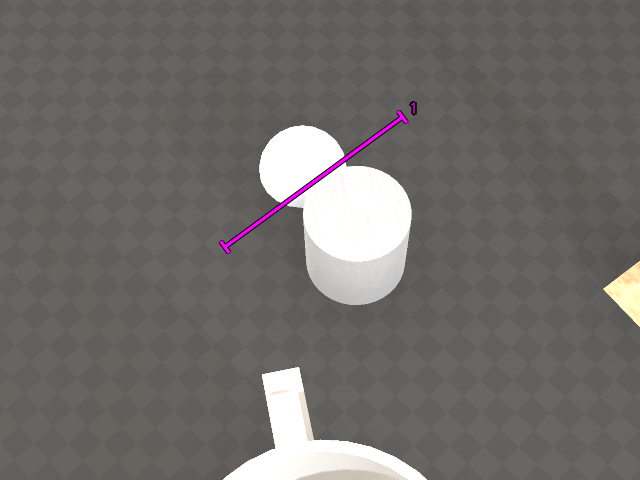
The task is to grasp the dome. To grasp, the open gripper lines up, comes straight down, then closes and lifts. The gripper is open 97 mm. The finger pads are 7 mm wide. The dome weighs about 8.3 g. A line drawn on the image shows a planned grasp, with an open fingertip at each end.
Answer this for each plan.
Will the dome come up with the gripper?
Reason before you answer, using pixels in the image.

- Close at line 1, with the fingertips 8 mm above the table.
Open fingertips: (224, 247) and (402, 117)
Way in: clear.
The fingers overlap it by 10 mm from their tips.
They meet a corner or a slope.
That's too steep for friction to hold.
Answer: No
